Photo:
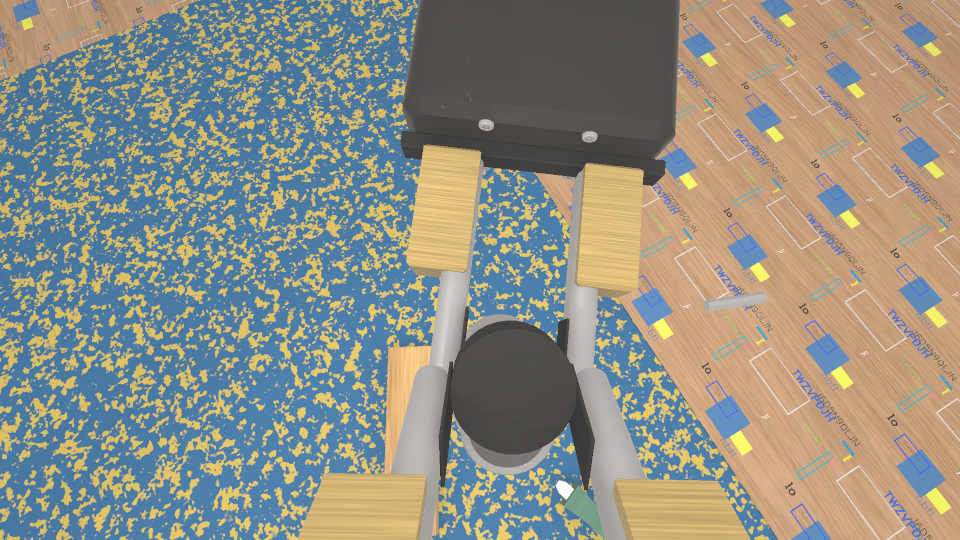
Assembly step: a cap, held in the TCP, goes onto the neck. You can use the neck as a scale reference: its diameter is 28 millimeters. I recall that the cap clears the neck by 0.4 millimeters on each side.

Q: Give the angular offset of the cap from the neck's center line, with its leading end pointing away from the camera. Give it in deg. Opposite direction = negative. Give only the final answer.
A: 0
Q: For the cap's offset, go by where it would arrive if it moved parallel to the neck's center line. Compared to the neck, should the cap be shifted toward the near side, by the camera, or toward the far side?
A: Toward the far side, 16.1 mm.
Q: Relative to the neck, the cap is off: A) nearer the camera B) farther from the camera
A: A
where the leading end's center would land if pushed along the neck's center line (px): [509, 374]
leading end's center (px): [509, 376]
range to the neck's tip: 13.8 cm
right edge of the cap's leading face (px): [565, 369]
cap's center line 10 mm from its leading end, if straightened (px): [511, 388]
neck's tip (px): [507, 429]
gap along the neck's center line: 2.6 mm
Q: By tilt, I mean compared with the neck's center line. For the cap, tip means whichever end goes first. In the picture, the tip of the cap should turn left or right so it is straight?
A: right
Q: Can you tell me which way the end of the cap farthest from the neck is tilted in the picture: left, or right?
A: Right
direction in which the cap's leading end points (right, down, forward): [-0.02, -0.05, 1.00]
